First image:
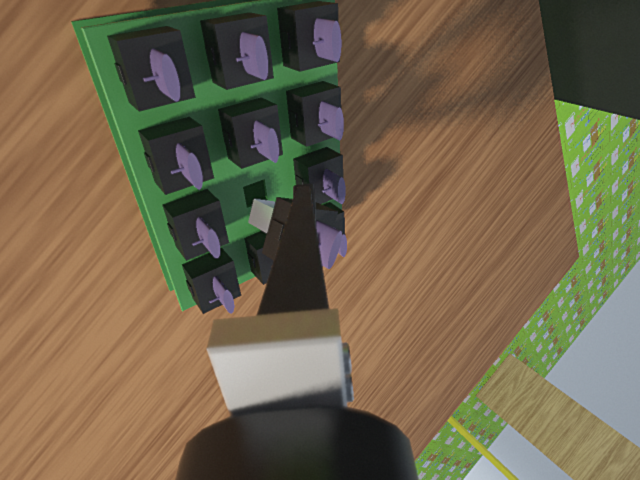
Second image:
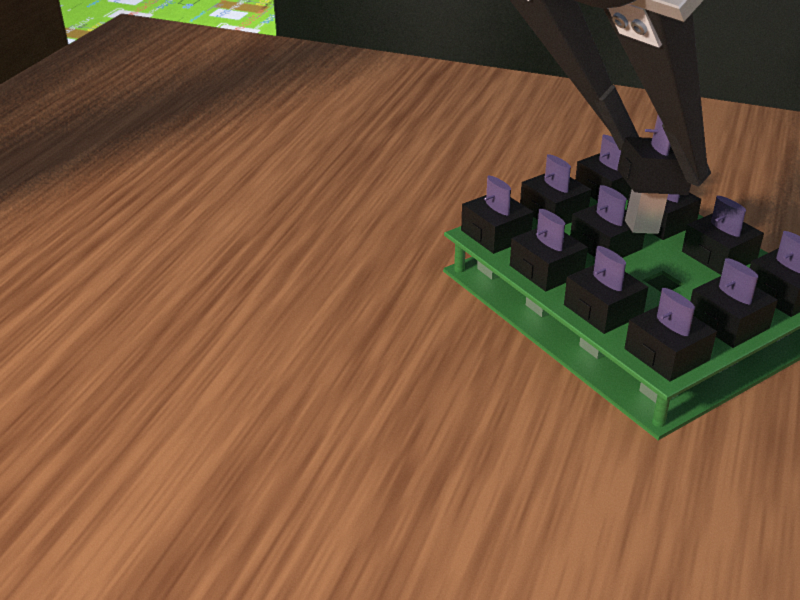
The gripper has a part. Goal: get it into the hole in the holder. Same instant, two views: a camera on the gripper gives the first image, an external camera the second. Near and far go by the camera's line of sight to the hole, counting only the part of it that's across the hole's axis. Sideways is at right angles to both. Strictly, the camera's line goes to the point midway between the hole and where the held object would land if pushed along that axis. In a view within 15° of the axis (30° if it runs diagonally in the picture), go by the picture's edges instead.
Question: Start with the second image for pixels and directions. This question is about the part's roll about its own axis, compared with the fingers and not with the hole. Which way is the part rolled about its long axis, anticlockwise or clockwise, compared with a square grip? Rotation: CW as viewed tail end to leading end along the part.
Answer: clockwise
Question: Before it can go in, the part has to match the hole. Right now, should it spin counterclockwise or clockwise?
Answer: counterclockwise
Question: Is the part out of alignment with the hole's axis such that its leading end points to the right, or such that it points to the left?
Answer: left
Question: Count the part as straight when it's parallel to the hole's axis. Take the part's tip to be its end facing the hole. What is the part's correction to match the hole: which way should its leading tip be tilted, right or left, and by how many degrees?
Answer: Right, 3 degrees
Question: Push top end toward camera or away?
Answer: toward
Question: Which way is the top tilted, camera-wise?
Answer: Away from the camera.
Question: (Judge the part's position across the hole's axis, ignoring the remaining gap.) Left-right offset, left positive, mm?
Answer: 13 mm
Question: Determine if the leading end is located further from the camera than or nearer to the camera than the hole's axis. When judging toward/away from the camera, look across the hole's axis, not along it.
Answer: nearer
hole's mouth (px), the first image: (255, 193)
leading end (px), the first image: (260, 211)
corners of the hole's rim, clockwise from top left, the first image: (242, 186), (264, 178), (267, 199), (246, 208)
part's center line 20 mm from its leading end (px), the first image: (288, 226)
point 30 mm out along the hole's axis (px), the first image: (285, 217)
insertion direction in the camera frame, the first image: [-0.57, -0.45, 0.69]
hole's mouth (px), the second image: (663, 282)
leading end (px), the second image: (641, 227)
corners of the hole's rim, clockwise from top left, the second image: (642, 279), (662, 270), (684, 284), (663, 294)
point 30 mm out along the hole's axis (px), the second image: (674, 222)
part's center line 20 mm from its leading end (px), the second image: (651, 182)
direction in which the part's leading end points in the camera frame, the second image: [-0.09, 0.87, 0.49]
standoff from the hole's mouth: 28 mm
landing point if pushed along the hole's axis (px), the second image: (632, 282)
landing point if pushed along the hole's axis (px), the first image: (233, 188)
